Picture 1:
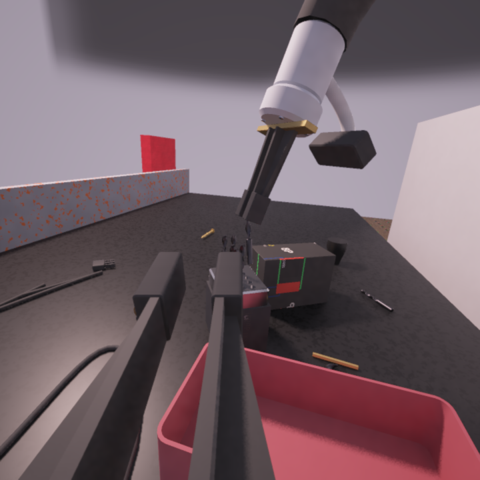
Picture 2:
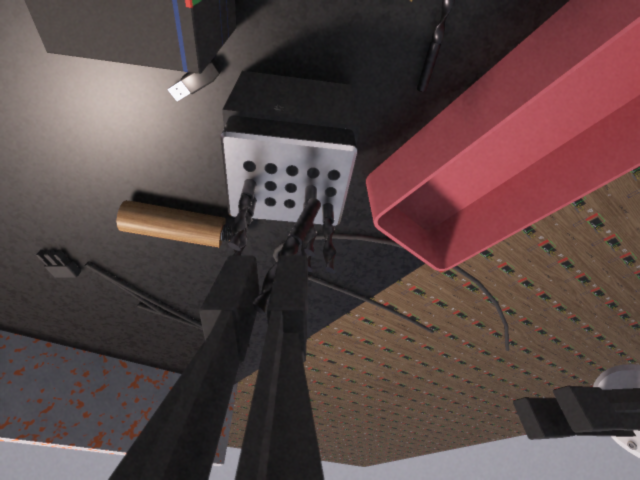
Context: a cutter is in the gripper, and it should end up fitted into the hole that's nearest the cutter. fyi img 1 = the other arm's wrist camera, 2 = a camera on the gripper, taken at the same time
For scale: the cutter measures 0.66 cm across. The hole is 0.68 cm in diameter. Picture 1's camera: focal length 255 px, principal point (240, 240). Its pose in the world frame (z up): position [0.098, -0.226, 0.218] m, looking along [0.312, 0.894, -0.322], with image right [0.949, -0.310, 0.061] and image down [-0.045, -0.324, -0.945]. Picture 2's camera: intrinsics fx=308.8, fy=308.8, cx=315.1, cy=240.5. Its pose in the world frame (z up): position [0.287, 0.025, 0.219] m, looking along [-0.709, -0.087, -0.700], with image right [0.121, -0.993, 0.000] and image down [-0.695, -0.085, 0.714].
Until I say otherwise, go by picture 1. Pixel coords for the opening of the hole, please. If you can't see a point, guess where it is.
(249, 282)

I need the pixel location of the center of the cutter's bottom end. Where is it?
(250, 264)

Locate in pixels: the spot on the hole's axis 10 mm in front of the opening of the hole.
(249, 274)

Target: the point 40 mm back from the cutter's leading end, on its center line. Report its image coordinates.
(248, 227)

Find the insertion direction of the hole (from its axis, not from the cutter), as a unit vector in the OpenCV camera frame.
[-0.06, 0.94, 0.32]

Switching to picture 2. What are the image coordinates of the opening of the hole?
(313, 173)

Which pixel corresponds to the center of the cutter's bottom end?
(315, 202)

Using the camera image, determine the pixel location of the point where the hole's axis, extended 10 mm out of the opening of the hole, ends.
(313, 184)

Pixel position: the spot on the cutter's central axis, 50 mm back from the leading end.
(272, 282)

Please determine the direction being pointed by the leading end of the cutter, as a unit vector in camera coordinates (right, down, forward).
[0.31, -0.66, 0.68]

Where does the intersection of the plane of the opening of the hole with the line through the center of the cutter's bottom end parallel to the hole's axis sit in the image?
(315, 175)

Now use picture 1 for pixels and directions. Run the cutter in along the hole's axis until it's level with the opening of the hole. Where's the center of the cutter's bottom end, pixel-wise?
(248, 282)

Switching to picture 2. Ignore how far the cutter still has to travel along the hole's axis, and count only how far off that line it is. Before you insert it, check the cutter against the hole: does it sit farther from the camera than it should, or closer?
Farther

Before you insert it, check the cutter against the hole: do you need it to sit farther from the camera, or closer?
Closer

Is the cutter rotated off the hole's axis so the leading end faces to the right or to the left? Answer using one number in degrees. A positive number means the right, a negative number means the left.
+18

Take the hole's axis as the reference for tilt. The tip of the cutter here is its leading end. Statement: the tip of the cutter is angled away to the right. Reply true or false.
true

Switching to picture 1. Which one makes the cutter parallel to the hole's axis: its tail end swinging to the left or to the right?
Right

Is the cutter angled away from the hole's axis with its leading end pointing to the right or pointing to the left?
Right
